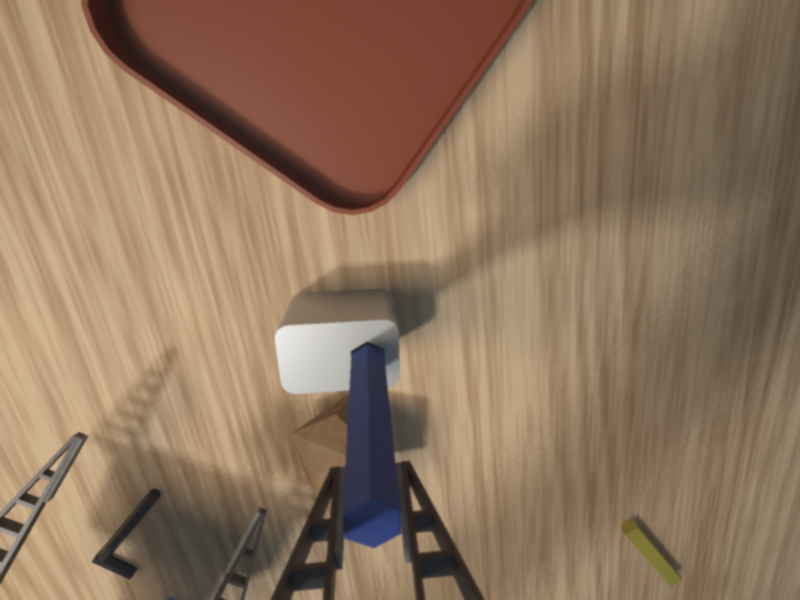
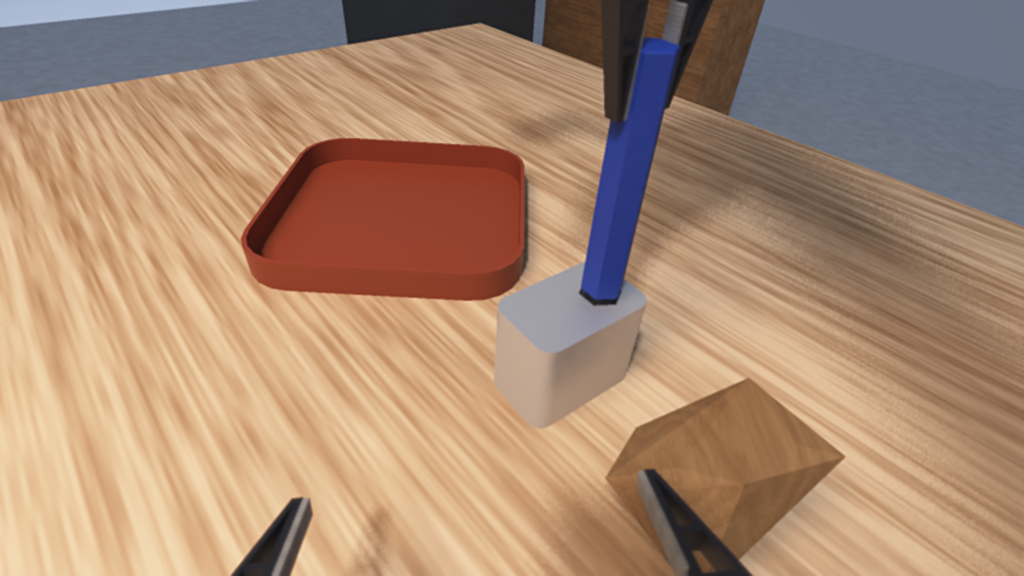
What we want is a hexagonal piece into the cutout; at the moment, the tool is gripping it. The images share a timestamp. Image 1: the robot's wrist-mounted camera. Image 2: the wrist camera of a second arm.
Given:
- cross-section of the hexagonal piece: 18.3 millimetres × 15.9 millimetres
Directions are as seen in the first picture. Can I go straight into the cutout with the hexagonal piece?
Yes. It's lined up and straight, so push it straight in.
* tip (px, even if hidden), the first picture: [368, 361]
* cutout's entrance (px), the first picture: [368, 358]
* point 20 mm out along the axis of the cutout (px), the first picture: [368, 379]
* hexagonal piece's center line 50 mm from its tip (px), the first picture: [369, 423]
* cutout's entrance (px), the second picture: [600, 292]
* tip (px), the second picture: [601, 287]
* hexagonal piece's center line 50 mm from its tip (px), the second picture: [623, 182]
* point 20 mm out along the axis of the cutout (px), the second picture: [608, 254]
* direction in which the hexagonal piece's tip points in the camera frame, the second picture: [-0.05, 0.77, 0.64]
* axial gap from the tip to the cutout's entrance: 0.003 m
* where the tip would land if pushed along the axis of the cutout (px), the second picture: [600, 292]
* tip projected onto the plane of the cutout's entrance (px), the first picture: [368, 359]
